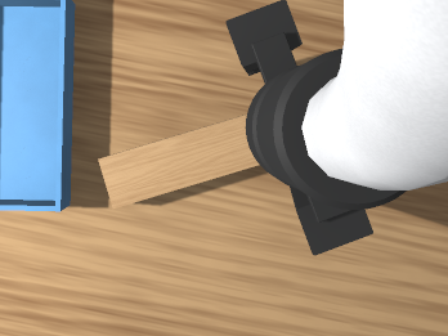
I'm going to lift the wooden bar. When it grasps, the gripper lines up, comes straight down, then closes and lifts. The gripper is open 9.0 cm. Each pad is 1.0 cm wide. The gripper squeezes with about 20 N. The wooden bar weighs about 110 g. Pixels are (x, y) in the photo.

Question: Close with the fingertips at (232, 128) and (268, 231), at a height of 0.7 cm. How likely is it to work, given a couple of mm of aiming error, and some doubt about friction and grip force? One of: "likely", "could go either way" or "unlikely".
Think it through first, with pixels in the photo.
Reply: Way in: a finger hits the wooden bar at (240, 124).
Answer: unlikely
